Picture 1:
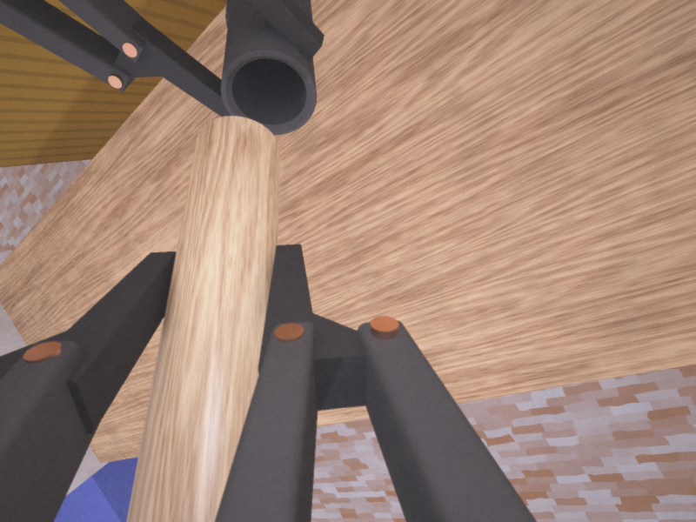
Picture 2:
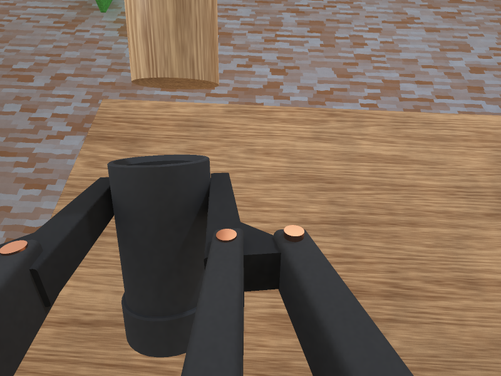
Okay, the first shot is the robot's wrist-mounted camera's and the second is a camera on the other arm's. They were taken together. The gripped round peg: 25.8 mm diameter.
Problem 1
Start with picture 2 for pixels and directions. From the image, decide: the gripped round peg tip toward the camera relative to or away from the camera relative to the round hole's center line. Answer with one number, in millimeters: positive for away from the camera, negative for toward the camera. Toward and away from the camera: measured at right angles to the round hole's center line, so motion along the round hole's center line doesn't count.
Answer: -7
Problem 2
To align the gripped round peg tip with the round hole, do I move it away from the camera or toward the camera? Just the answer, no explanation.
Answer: away
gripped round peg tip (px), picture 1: (239, 149)
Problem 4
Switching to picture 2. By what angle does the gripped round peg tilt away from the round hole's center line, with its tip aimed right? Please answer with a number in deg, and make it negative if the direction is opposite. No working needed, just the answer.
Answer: -1
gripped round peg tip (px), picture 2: (176, 84)
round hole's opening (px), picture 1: (269, 97)
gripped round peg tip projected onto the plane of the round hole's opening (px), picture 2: (182, 160)
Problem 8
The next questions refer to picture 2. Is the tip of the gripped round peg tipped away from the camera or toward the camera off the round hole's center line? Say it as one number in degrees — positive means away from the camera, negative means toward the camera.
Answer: 1
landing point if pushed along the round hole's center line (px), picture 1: (242, 104)
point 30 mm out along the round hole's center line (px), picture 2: (152, 66)
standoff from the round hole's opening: 24 mm
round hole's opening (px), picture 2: (160, 159)
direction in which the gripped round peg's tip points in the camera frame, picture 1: [-0.08, -0.85, 0.52]
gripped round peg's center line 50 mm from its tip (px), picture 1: (226, 286)
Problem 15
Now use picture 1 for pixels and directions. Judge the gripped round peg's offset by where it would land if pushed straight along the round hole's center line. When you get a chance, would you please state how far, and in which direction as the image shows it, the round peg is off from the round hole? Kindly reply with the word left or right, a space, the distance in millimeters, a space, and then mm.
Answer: left 9 mm
